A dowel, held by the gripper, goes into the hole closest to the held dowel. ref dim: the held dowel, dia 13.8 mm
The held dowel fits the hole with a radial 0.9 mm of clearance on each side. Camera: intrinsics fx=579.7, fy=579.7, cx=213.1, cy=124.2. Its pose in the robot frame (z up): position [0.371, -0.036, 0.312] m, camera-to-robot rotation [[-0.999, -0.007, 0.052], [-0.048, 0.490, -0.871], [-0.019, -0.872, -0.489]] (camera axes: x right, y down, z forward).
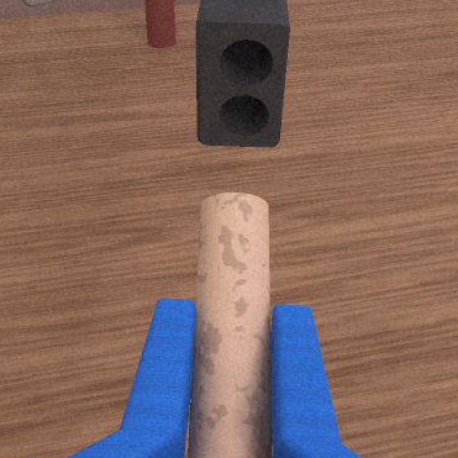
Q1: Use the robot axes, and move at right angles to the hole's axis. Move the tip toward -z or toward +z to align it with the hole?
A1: -z
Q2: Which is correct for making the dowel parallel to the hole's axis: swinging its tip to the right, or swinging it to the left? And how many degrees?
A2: 1 deg right
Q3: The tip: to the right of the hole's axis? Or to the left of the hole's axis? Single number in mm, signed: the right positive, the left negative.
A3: -2
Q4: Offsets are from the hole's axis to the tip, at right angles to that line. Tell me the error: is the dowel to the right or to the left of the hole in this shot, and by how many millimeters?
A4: To the left, 2 millimeters
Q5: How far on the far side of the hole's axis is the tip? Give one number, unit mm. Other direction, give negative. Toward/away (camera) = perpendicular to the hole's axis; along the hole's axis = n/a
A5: -2
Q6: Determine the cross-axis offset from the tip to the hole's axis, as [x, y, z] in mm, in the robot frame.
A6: [-1.6, -0.3, -2.4]
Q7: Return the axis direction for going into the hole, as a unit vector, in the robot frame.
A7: [-0.01, -0.99, 0.12]
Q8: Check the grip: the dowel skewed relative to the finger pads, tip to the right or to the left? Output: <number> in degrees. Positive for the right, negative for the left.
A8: -1
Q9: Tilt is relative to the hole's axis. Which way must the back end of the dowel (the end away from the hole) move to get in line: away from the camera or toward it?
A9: Toward it
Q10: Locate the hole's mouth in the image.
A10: (246, 63)
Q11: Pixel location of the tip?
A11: (234, 207)
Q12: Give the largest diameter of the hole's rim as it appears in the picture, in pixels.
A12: 53
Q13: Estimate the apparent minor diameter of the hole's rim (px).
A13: 46
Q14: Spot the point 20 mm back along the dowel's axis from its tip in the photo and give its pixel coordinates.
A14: (232, 306)
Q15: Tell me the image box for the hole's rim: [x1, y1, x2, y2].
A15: [220, 39, 273, 85]
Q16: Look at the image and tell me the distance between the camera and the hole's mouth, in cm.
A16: 17.1 cm
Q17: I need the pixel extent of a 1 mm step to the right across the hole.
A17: 3.4
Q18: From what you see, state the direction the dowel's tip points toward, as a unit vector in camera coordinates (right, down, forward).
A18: [0.04, -0.85, 0.53]
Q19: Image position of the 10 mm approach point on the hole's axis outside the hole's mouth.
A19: (245, 81)
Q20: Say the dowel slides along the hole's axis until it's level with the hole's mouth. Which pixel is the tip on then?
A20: (240, 56)
